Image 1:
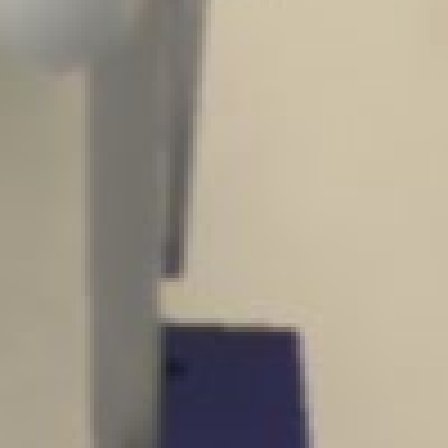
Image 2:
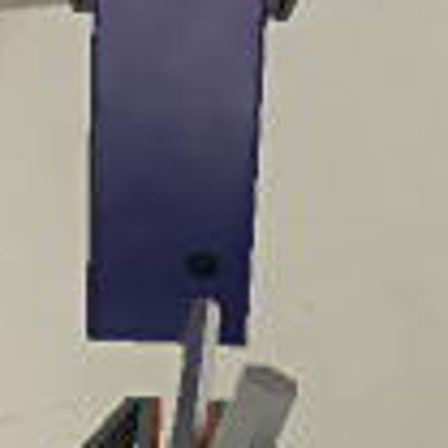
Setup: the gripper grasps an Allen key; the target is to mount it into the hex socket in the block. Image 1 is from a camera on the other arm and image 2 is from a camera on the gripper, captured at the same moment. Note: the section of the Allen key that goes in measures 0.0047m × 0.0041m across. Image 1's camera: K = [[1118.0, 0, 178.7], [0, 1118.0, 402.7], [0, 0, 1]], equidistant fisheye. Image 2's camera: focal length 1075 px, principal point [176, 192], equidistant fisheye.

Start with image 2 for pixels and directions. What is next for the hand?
Swing the Allen key's back end 2.4° right, pivoting on its tip. Twist it 16.4° counterclockwise, as seen from its back end. Shift the Allen key 2.6 mm closer to the camera. Then guide it straight in.
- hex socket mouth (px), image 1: [167, 368]
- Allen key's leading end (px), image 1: [168, 274]
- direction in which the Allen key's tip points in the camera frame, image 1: [-0.07, 0.84, 0.53]
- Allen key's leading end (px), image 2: [203, 310]
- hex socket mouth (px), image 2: [202, 265]
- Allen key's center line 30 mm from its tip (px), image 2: [191, 407]
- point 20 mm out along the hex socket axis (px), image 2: [201, 314]
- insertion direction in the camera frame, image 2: [0.03, -0.26, 0.96]
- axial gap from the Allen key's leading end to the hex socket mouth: 11.9 mm
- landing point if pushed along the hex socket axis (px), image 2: [203, 281]
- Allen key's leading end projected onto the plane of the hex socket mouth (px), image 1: [166, 358]
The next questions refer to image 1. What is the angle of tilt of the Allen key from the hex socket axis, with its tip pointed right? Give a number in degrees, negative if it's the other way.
-2.4
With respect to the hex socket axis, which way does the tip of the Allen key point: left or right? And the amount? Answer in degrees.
left, 2.4°
